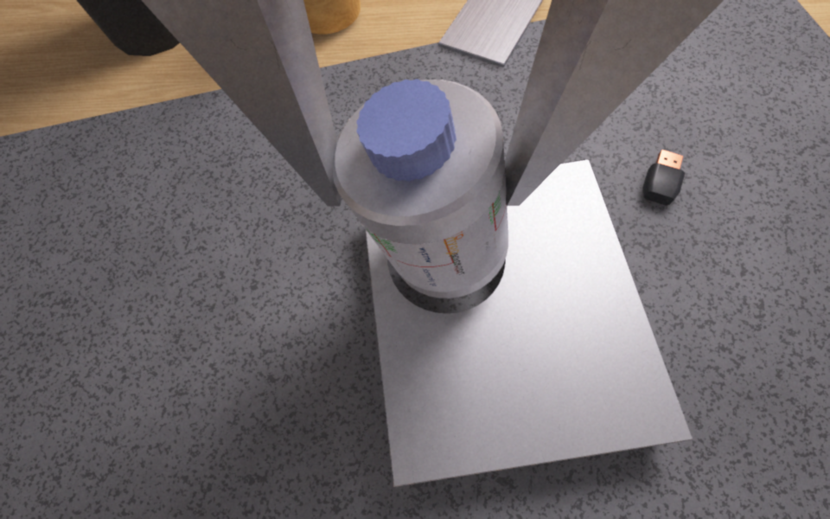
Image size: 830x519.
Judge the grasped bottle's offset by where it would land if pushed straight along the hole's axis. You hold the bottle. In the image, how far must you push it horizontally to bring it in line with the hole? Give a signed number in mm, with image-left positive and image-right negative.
+1.4 mm
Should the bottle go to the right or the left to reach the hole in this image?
The left
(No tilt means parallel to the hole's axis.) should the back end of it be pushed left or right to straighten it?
right
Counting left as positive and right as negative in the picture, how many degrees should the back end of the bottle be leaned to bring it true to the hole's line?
-9.5°
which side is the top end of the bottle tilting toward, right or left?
left
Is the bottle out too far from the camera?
Yes
